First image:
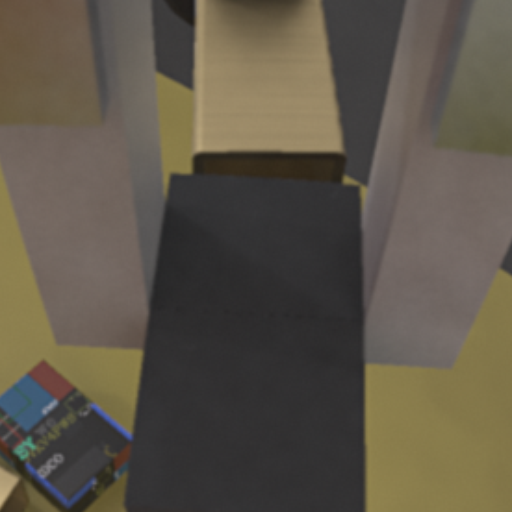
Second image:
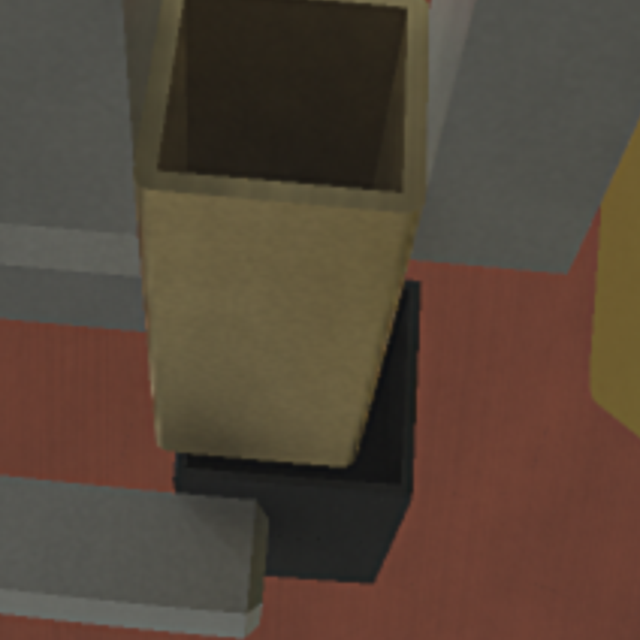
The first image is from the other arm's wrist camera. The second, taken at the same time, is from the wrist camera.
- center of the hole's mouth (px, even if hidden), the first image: [261, 234]
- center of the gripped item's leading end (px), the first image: [266, 202]
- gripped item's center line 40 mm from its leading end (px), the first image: [257, 31]
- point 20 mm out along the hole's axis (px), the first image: [268, 134]
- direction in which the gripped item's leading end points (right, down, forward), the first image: [0.05, 0.87, -0.48]
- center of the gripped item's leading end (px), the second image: [263, 368]
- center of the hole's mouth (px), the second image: [301, 376]
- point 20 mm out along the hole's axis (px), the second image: [309, 298]
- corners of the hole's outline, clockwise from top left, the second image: [207, 272], [409, 289], [401, 484], [186, 467]
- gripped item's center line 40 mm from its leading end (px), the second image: [283, 139]
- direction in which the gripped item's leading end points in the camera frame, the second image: [-0.06, 0.50, 0.86]
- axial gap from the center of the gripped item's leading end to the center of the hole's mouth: 2.5 mm
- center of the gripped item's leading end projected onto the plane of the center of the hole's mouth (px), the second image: [262, 376]
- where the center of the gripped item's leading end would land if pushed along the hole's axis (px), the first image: [265, 216]
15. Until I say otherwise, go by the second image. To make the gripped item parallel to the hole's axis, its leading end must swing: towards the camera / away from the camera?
away
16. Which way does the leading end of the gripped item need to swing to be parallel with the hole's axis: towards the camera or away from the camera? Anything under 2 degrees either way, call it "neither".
away
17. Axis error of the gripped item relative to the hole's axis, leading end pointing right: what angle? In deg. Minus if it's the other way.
-1
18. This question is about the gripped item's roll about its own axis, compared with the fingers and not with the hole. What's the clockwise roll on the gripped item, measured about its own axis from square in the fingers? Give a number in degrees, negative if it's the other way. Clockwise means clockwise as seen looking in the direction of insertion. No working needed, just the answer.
0
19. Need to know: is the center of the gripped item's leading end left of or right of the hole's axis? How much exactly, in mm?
left, 4.0 mm
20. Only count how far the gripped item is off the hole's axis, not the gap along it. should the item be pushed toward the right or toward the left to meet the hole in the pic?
toward the right
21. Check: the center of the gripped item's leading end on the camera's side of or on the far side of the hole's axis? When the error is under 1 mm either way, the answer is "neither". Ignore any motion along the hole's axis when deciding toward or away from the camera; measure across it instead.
neither
